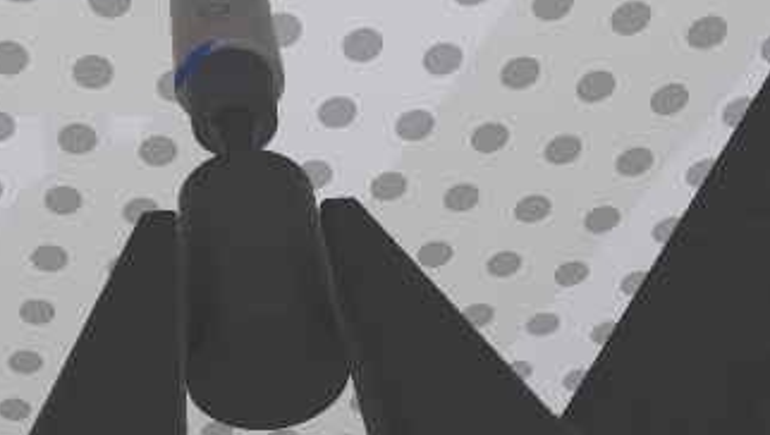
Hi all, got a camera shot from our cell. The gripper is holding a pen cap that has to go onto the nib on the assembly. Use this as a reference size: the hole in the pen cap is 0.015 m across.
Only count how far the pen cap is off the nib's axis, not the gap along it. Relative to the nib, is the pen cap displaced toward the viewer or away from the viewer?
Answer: Toward the viewer
